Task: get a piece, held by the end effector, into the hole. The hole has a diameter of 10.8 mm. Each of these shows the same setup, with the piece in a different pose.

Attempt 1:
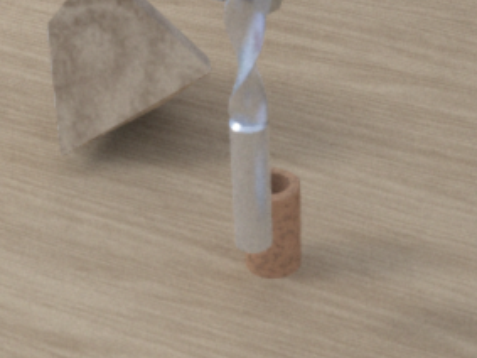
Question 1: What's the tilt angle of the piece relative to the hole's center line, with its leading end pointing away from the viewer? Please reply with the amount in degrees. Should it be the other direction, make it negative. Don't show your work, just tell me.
0

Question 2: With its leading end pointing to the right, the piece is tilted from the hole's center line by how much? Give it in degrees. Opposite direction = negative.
0

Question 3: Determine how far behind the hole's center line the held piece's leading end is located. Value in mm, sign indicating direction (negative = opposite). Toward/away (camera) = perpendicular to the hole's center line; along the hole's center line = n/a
-29.9

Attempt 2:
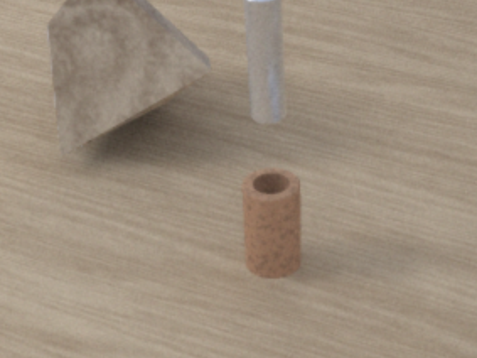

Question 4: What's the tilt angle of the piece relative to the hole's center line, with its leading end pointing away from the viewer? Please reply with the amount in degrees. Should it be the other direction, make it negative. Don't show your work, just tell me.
1

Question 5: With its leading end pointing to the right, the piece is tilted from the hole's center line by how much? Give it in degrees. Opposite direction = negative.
1

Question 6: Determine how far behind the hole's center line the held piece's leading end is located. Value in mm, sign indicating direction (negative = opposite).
3.8

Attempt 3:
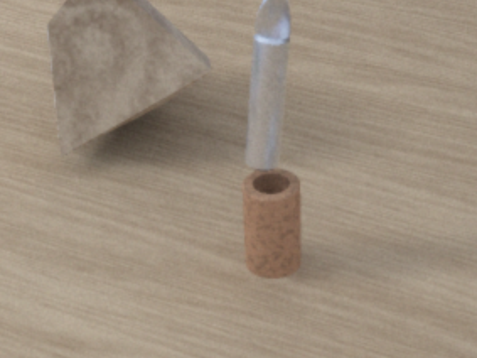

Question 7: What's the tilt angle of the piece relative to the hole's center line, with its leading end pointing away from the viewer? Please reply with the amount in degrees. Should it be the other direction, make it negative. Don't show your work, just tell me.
-8

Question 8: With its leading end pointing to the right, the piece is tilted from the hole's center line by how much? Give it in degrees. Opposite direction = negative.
-6

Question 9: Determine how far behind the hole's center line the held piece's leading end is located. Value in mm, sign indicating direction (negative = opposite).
2.6

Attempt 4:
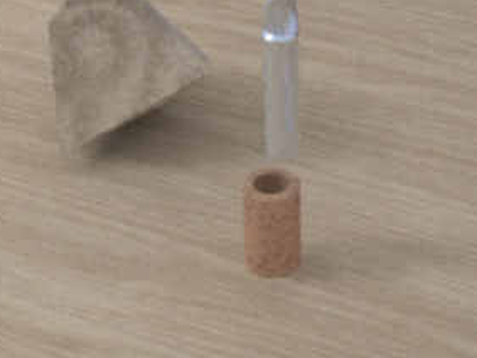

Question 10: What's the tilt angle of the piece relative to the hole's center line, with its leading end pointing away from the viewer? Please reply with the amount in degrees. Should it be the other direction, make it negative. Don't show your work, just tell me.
0

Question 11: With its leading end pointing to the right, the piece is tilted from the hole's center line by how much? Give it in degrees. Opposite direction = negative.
0

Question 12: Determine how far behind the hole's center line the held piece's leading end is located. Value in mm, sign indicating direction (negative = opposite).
5.3

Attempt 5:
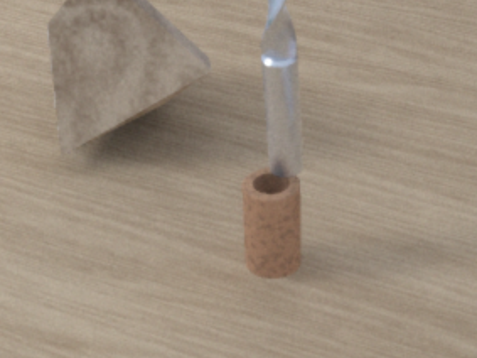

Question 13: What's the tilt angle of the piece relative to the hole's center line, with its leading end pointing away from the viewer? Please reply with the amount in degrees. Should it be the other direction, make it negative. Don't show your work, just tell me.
3

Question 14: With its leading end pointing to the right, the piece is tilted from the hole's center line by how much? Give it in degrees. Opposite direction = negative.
2

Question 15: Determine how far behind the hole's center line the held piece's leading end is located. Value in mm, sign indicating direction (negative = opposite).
6.3

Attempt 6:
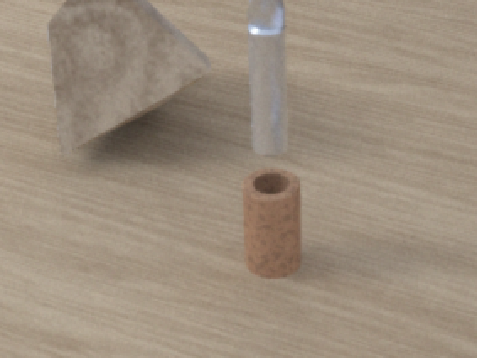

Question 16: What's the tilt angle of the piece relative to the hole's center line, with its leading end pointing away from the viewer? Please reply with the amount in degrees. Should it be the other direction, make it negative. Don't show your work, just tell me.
0

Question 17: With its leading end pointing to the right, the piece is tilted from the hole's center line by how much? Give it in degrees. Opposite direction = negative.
0

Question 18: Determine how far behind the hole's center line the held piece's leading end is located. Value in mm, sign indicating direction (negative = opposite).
0.0

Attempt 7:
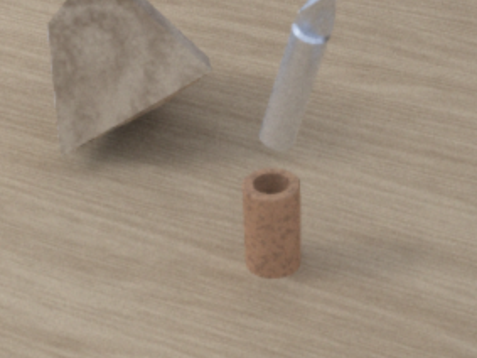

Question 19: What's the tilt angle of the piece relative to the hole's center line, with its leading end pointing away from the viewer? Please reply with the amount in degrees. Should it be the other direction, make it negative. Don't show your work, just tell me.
11

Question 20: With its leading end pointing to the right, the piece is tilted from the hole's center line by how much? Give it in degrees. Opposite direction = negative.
-14

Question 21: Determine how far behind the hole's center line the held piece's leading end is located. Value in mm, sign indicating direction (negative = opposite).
-8.4

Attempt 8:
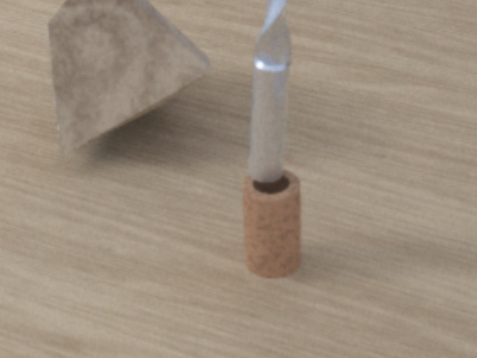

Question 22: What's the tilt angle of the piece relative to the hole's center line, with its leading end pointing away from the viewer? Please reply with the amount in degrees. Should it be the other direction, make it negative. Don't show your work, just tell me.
3

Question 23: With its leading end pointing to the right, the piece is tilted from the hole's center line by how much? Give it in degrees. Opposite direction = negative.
-4

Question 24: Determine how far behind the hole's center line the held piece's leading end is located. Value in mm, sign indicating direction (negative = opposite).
3.7
